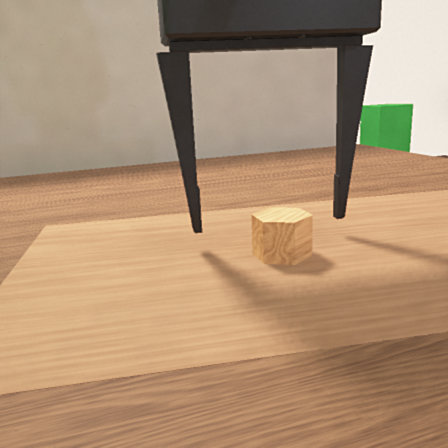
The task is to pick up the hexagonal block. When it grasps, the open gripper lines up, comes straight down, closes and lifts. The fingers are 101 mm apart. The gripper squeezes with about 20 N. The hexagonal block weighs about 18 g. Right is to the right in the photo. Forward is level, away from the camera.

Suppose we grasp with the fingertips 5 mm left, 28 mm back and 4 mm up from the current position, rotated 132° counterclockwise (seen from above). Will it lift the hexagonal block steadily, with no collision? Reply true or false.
true
